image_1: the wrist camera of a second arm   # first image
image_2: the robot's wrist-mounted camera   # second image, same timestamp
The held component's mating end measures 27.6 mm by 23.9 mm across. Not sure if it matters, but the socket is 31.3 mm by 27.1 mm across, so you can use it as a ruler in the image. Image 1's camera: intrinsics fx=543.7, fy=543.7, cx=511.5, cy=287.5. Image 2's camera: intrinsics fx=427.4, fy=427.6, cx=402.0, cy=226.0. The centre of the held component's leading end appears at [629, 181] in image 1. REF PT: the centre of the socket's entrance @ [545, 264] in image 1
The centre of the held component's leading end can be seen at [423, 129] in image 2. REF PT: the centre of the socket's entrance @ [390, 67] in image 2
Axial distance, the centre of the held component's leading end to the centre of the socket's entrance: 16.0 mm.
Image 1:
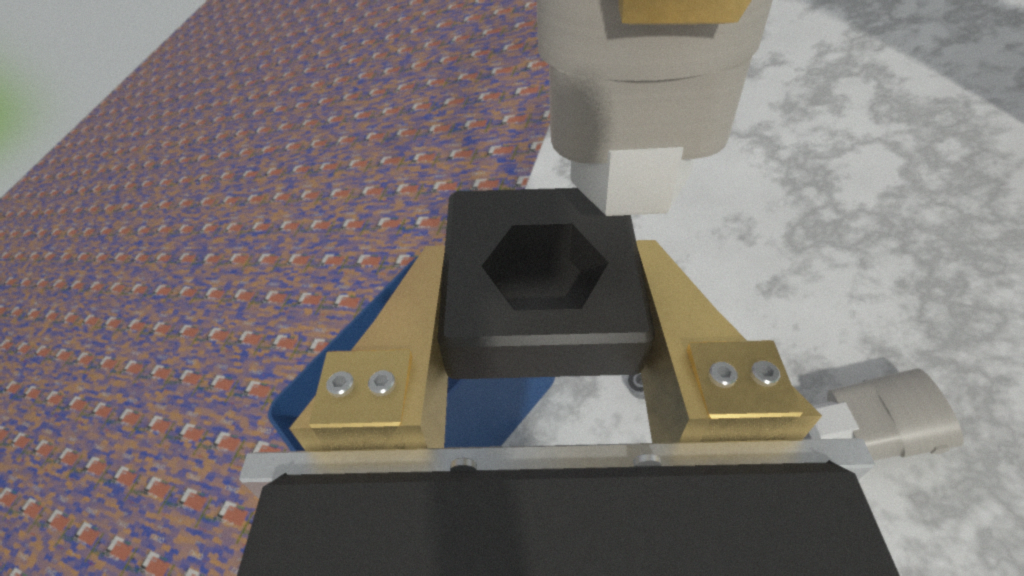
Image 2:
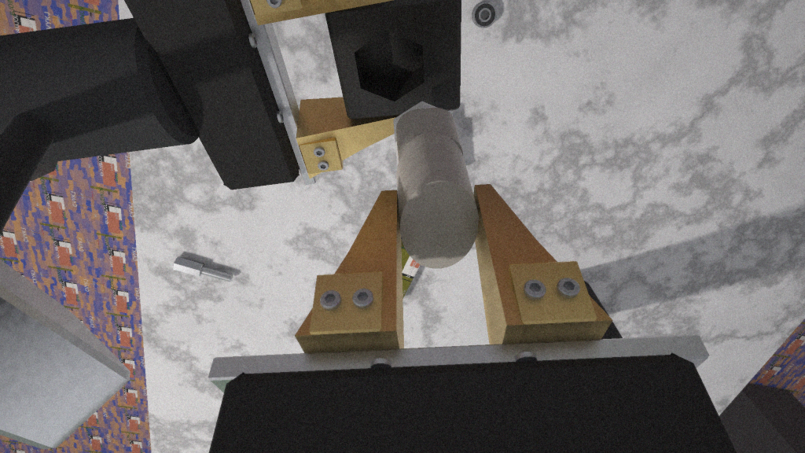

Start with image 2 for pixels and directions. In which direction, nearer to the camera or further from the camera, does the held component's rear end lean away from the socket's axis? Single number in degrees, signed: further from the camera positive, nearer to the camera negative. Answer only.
-2

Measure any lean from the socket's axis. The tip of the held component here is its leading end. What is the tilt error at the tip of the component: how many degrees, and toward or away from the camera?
2° away from the camera

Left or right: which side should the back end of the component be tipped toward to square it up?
Left

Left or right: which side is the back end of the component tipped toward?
Right

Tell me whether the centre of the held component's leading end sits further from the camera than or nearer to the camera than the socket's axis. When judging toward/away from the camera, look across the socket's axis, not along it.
Further

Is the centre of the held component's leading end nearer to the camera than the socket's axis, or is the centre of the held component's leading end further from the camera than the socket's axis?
Further
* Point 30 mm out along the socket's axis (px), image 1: [548, 168]
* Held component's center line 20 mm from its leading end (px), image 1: [639, 105]
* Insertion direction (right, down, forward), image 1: [0.03, 0.61, 0.79]
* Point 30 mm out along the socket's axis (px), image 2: [391, 109]
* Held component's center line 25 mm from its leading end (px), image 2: [429, 166]
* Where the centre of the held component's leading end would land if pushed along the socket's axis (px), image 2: [420, 108]
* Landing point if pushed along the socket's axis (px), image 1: [620, 228]

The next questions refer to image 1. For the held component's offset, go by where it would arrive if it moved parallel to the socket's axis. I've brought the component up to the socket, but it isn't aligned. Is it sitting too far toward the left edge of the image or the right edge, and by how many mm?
The right edge, 18 mm

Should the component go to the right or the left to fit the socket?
It should go to the left.

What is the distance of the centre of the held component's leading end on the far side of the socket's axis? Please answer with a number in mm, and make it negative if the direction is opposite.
+15
